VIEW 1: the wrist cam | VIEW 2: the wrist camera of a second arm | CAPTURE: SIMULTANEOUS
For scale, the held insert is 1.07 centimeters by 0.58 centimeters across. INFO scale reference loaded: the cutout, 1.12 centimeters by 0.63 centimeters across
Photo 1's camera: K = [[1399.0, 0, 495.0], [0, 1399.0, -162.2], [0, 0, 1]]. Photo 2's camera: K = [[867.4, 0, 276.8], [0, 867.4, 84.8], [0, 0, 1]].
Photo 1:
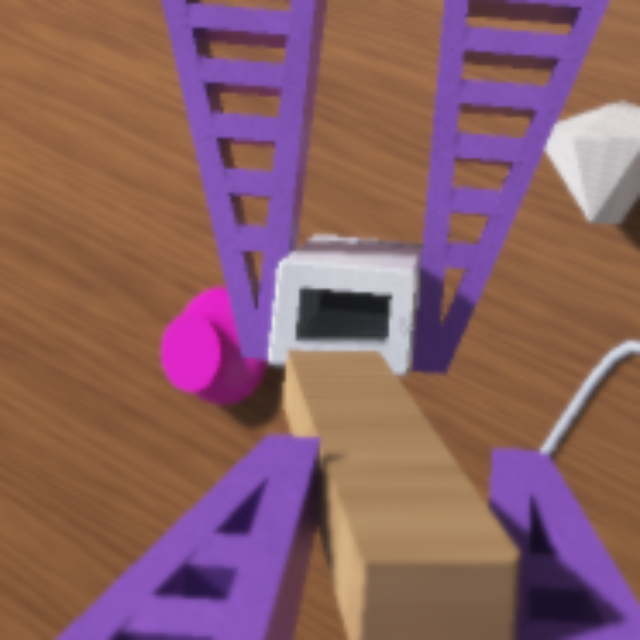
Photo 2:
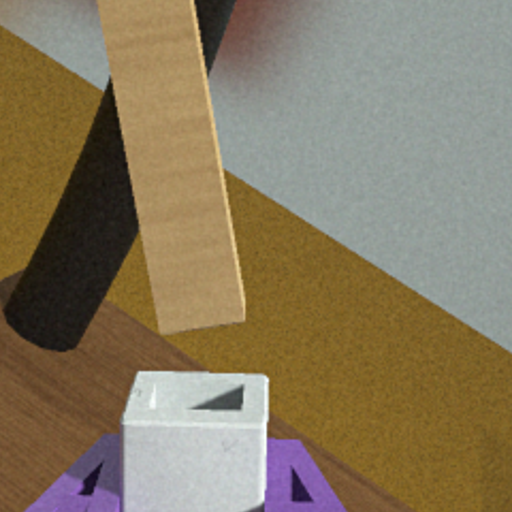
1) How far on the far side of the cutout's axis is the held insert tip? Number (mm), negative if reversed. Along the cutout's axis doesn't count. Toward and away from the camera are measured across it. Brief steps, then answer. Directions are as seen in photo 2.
Tip at [204, 320], cutout at [197, 395]
Gap along the axis ≈ 7.3 mm
Pushed straight in, it lands at [203, 373]
Its miss has a component of 22.2 px farther from the camera
Scale that way ≈ 4.06 px/mm
Offset = 22.2 / 4.06 = 5.5 mm
So: +5.5

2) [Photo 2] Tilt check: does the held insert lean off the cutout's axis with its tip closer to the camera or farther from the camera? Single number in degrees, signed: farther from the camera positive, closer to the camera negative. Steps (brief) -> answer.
If it were straight, the held insert would be seen about 65° from end-on
It's seen about 67° from end-on
Its tail end leans 67 - 65 = 2° farther from the camera, so its tip points closer to the camera
So: -2

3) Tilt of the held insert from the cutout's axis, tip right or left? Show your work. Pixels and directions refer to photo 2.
Tip at [204, 320]
30 mm back along its center line: [163, 91]
If it were straight, that would be at [208, 89]
The difference has a component of 45.5 px left
At about 8.25 px/mm, that's 45.5 / 8.25 = 5.5 mm
Its tail end leans asin(5.5 / 30) = 11° that way, so its tip points right
So: Right
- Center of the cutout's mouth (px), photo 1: [343, 317]
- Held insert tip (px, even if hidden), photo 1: [331, 376]
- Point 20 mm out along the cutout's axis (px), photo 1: [328, 343]
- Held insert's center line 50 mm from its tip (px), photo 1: [389, 500]
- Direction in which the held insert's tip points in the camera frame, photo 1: [-0.21, 0.17, 0.96]
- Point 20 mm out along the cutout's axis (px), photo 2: [200, 240]
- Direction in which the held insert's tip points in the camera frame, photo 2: [0.15, 0.97, 0.16]
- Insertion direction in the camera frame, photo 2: [-0.03, 0.98, 0.17]
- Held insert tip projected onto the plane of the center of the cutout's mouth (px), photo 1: [337, 365]
